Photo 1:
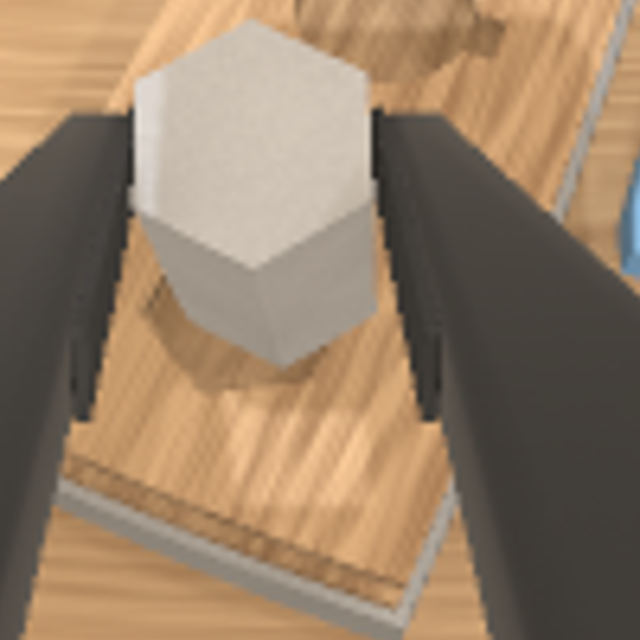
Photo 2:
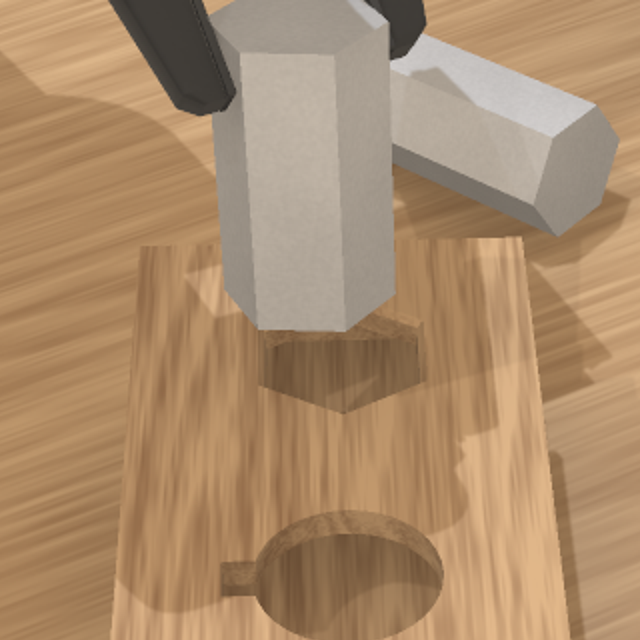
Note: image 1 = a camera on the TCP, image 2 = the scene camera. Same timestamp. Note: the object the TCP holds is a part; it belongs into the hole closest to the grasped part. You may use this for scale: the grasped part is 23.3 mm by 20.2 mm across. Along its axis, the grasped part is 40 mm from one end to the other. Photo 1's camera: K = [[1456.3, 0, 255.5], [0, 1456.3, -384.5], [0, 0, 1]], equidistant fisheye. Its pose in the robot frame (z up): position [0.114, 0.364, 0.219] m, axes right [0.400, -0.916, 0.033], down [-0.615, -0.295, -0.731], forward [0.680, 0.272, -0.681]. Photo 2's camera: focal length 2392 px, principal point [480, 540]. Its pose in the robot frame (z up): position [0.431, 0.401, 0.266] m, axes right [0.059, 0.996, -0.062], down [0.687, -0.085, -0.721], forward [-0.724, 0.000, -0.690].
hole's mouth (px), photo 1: [248, 296]
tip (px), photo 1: [281, 267]
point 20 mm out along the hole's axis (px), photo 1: [240, 226]
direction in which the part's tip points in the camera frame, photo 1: [0.08, 0.67, 0.74]
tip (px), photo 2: [309, 291]
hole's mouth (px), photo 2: [341, 351]
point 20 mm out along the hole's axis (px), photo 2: [338, 235]
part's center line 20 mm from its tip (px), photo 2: [303, 159]
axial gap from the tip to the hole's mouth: 11.1 mm
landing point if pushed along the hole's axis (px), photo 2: [312, 355]
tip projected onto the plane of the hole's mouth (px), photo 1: [283, 304]

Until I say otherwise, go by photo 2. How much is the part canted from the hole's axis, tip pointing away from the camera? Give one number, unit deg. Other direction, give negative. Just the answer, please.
-7

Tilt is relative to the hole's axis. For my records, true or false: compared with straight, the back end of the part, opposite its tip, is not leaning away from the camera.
False

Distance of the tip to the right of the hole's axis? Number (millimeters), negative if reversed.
-4.1

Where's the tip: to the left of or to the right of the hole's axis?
left

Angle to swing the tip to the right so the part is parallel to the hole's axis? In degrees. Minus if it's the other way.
0

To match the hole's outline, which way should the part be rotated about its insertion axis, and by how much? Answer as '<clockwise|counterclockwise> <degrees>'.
clockwise 24

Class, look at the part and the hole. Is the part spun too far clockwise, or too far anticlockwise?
anticlockwise
